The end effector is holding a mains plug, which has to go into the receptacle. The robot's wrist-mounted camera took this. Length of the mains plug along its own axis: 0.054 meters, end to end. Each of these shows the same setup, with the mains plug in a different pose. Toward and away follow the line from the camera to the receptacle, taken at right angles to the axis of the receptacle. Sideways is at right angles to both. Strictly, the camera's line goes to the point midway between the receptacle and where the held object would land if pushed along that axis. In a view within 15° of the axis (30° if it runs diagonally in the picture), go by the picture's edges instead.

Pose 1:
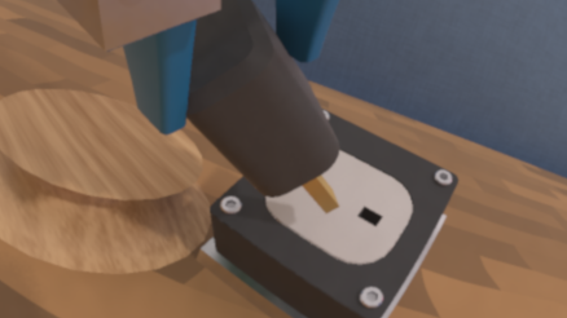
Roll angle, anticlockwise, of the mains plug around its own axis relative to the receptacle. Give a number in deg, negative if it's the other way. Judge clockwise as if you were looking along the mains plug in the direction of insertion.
-39.1

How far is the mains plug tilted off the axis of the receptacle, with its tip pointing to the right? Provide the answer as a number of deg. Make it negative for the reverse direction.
28.4

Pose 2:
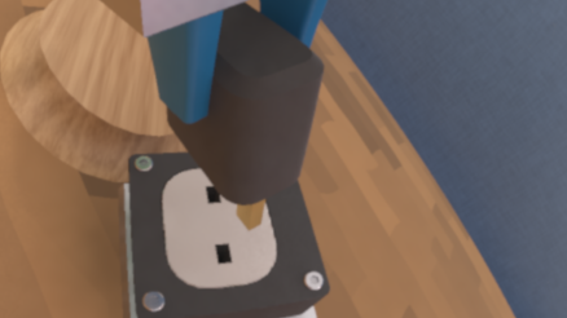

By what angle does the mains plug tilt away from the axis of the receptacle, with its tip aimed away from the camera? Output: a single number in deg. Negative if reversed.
-5.9

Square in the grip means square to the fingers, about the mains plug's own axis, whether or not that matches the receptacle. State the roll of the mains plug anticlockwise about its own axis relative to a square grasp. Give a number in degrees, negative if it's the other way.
-7.5

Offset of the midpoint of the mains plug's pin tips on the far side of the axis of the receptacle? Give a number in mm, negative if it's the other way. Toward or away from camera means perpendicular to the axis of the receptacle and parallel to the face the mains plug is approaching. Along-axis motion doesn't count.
0.1

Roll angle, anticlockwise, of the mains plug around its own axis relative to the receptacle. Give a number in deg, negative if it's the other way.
21.4

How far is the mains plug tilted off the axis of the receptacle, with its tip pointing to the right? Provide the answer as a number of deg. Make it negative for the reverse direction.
6.9
